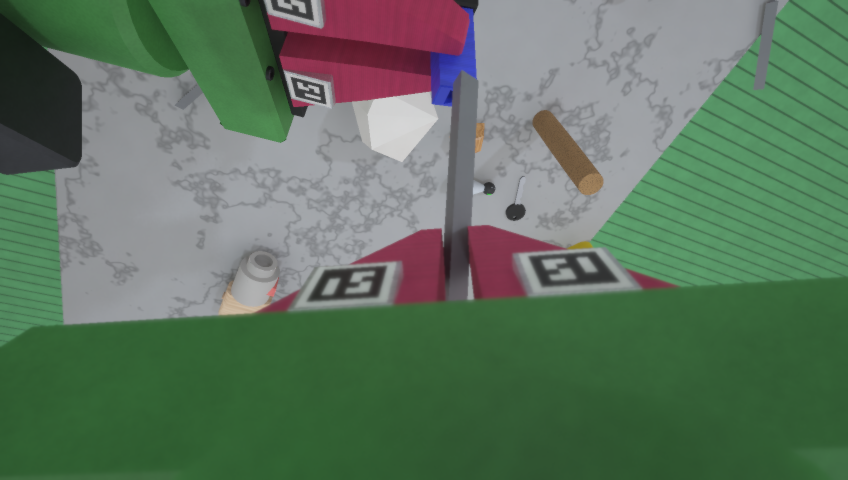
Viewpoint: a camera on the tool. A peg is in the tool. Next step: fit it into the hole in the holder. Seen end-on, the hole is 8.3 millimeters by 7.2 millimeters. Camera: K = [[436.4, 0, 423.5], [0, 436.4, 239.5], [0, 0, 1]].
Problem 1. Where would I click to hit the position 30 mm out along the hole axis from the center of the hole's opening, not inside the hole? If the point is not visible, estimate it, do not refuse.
[457, 182]

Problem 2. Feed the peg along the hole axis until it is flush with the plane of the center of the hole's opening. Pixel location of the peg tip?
[464, 74]

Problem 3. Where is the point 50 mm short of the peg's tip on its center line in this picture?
[455, 239]

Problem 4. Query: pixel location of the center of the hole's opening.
[453, 98]

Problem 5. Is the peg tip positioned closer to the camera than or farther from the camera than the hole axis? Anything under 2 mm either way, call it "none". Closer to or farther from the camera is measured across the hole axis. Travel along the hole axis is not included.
closer

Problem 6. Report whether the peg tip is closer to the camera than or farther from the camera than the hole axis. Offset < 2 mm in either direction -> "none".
closer

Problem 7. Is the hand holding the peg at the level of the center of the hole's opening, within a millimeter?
yes

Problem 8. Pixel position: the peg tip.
[464, 76]

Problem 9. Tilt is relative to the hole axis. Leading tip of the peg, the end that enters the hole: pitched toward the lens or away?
Toward the lens

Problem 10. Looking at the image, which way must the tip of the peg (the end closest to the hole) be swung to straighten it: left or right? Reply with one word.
left

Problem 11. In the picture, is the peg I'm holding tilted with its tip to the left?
No
